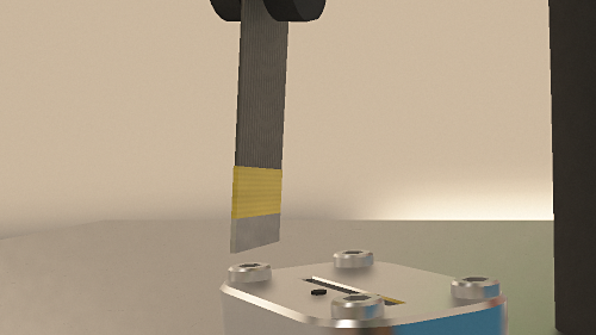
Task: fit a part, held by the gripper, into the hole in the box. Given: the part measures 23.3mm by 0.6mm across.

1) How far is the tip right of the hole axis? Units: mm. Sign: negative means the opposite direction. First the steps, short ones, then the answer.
Tip at x=256, y=246, hole at x=347, y=289
Gap along the axis ≈ 6.3 mm
Pushed straight in, it lands at x=260, y=294
Its miss has a component of 87.0 px left
Scale that way ≈ 7.79 px/mm
Offset = 87.0 / 7.79 = 11.2 mm
Final answer: -11.2
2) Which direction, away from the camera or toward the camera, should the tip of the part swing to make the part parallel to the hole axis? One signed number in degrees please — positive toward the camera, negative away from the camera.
-3
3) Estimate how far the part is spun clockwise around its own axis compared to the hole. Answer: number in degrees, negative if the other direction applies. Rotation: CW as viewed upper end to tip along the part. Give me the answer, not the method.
37
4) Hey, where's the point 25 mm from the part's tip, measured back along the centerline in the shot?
x=265, y=47
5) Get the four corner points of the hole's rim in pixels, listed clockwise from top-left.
x=298, y=278, x=311, y=276, x=403, y=302, x=389, y=305
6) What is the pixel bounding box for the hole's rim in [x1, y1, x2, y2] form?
[298, 276, 403, 305]
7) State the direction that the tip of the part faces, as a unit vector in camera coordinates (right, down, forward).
[-0.06, 0.99, 0.10]
